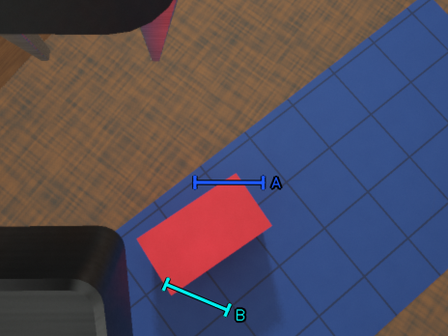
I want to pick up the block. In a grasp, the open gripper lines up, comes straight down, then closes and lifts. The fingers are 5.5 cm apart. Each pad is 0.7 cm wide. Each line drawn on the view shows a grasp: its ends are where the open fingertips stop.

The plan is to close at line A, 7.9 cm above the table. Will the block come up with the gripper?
No.
